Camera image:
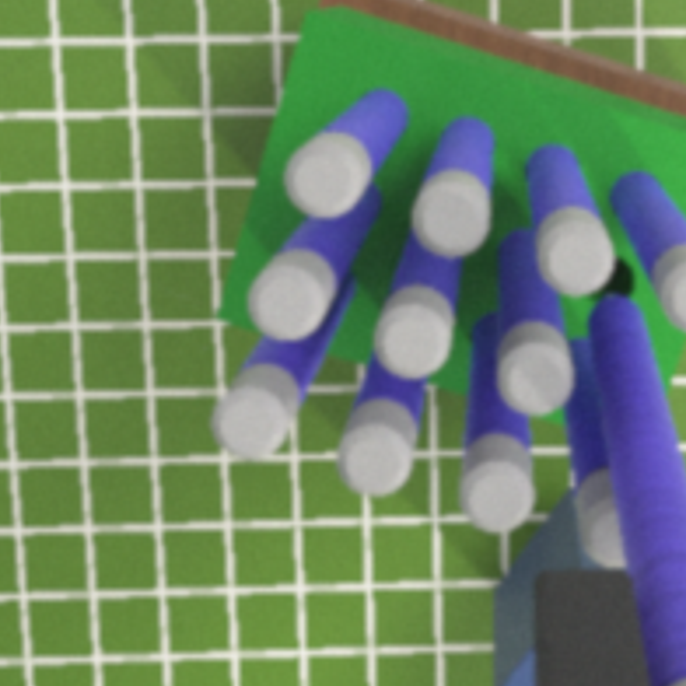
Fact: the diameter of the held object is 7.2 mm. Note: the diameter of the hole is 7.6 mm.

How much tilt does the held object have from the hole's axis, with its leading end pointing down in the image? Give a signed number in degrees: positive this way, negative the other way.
-6
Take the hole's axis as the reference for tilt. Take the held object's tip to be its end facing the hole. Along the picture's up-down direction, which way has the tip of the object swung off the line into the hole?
Upward
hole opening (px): (608, 281)
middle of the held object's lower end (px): (609, 294)
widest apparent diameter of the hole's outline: 54 px
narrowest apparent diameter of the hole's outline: 52 px
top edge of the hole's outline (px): (609, 254)
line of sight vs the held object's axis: 19°
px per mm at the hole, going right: 7.1
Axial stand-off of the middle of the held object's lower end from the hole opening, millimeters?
Can't tell exactly when looking along the axis: roughly 0 to 19 mm. A side view would help.
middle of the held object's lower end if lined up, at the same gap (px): (613, 294)
